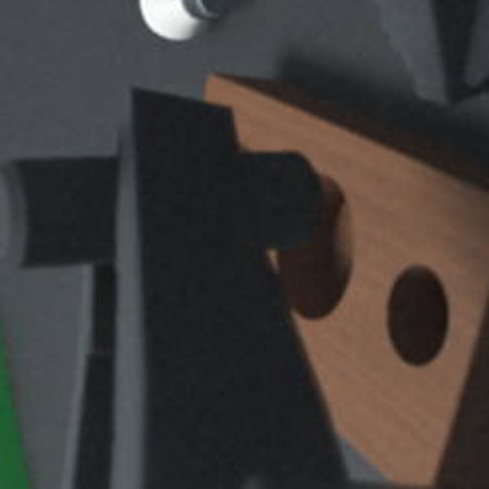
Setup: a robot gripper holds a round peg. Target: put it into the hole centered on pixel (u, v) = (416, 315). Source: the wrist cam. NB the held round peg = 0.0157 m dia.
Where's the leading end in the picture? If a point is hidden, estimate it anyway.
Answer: [302, 198]
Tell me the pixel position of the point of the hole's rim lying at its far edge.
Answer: [386, 312]
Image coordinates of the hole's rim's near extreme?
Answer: [449, 319]
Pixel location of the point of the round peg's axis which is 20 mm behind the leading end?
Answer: [191, 204]
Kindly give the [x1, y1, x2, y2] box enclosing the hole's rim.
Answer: [386, 264, 449, 367]
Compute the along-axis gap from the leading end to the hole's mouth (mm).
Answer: 25
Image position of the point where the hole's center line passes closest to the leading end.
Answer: [297, 317]
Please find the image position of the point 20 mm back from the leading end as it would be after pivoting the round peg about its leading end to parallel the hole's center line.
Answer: [190, 192]
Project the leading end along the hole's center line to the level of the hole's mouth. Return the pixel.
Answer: [422, 205]
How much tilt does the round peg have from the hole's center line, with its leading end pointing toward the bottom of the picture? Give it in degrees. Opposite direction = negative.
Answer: -6
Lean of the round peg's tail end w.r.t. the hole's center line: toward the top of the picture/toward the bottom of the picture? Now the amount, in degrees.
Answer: 6 deg down
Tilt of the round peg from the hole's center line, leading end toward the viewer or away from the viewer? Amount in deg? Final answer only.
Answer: 1 deg away
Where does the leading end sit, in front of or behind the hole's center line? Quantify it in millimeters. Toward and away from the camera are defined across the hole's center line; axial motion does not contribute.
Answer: 1 mm in front
